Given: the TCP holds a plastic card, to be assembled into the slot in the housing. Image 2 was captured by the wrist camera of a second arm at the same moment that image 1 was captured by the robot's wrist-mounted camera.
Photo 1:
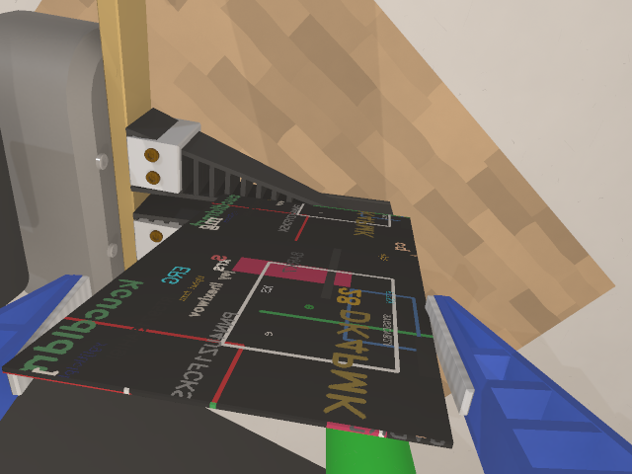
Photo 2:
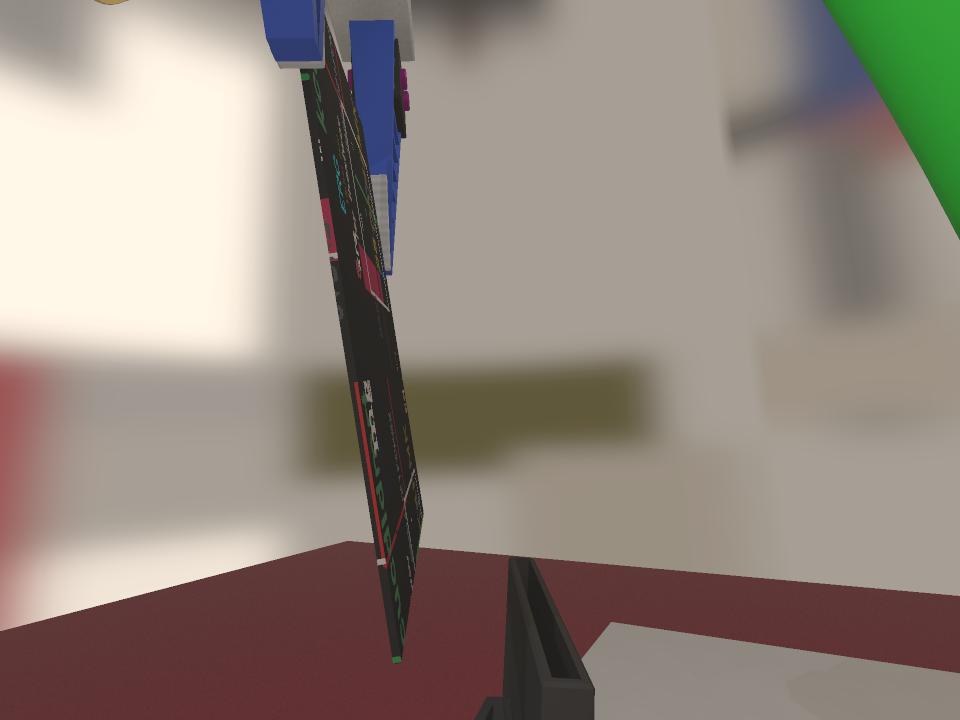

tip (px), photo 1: x=315, y=206
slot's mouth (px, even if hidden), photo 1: x=313, y=255
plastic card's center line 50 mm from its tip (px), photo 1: x=279, y=278
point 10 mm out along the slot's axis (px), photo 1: x=312, y=274
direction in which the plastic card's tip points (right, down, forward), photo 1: [0.13, -0.33, 0.93]
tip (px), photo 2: x=413, y=564
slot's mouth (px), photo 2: x=536, y=597
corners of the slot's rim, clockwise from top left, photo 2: x=514, y=557, x=529, y=558, x=581, y=679, x=551, y=677
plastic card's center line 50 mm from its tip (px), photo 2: x=365, y=259
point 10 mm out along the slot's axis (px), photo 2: x=538, y=533
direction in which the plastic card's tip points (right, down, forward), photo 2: [0.16, 0.99, -0.01]
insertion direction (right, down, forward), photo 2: [-0.06, 0.98, -0.17]
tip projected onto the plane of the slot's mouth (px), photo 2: x=411, y=593
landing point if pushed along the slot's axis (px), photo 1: x=315, y=199
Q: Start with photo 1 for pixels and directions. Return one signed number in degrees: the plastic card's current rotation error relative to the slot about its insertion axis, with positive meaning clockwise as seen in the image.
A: -4
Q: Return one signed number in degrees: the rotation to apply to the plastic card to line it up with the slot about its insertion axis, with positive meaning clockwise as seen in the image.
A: 4
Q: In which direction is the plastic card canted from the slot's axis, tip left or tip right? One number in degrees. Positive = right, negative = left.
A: 7
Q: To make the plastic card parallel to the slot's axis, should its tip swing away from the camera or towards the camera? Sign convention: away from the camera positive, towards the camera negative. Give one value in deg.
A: -14
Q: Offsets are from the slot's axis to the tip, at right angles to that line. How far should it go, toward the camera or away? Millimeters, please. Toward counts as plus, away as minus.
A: -20.4 mm
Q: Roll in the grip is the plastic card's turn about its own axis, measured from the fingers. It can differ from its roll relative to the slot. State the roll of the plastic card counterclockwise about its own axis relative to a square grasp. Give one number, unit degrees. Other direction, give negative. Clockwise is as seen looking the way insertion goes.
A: -1
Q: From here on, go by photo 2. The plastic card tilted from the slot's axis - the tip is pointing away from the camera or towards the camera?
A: away
